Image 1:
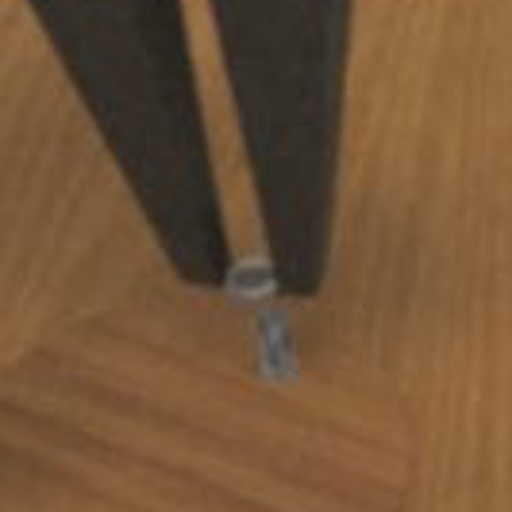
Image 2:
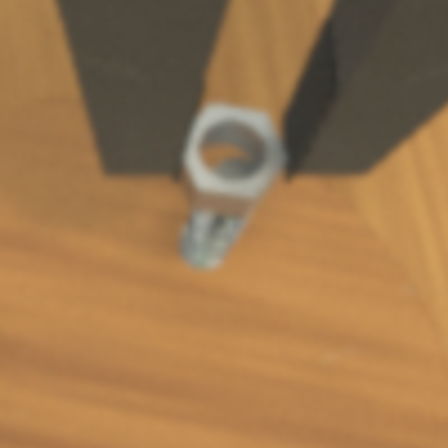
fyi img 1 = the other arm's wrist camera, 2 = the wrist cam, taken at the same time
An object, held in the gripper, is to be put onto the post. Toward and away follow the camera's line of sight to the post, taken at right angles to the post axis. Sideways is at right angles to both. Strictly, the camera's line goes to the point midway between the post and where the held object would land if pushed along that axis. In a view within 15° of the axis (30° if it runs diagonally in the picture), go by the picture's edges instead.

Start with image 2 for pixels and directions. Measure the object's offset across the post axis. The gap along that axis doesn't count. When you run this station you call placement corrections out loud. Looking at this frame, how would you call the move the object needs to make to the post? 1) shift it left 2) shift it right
2
